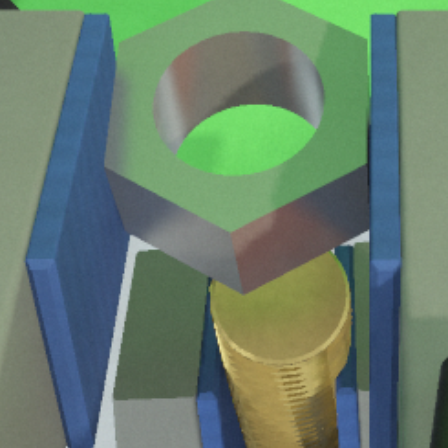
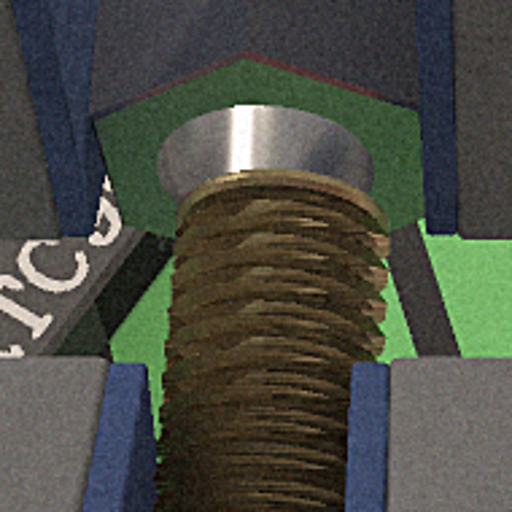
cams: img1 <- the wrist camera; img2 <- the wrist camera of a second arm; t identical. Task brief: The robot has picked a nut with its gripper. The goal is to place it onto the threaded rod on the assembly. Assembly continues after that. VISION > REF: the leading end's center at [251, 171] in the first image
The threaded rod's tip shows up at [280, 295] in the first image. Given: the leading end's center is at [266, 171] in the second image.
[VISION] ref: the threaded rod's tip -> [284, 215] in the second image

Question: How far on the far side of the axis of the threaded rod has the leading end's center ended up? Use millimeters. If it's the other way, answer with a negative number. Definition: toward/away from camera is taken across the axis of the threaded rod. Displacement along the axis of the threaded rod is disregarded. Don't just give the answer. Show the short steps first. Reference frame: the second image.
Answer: The second image: leading end at [266, 171], threaded rod at [284, 215]
The first image: leading end at [251, 171], threaded rod at [280, 295]
Let g be the gap along the axis, d the offset away from the second image's camera, and s the offset to the right in the second image
s ≈ -1.2 mm
In the second image it looks 2.5 mm out along the axis: 0.89 g - 0.45 d = 2.5
In the first image it looks 10.0 mm out along the axis: 0.33 g + 0.94 d + 0.02 s = 10.0
Solving: g = 7.0 mm, d = 8.2 mm
=> 8.2
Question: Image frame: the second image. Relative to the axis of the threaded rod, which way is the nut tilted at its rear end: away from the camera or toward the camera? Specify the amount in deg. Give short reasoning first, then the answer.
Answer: Leading end at [266, 171]
10 mm back along its center line: [271, 37]
If it were straight, that would be at [276, 25]
The difference has a component of 10.8 px away from the camera
At about 8.66 px/mm, that's 10.8 / 8.66 = 1.2 mm
Its rear end leans asin(1.2 / 10) = 7° that way, so its leading end points toward the camera
=> Away, 7°
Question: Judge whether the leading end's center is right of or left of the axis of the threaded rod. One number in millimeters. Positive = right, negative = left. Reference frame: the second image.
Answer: -1.2
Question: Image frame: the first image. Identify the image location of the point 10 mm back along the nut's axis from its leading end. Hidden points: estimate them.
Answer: [239, 102]
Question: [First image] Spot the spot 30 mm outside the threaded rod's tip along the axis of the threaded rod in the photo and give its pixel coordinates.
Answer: [264, 138]
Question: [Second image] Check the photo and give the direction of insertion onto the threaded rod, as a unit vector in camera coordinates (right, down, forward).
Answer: [-0.03, 0.93, -0.35]
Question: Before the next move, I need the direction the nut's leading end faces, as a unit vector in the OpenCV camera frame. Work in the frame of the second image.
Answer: [0.01, 0.89, -0.47]
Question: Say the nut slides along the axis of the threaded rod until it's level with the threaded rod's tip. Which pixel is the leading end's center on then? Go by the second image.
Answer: [258, 277]
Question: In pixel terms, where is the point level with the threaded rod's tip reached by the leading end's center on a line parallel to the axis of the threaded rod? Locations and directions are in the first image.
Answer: [255, 204]
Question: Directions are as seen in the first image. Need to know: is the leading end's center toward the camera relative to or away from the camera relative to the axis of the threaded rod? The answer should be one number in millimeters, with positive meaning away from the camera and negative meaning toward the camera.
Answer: 8.2
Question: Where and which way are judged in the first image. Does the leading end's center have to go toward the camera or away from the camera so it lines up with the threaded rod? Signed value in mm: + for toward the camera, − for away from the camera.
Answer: 8.2
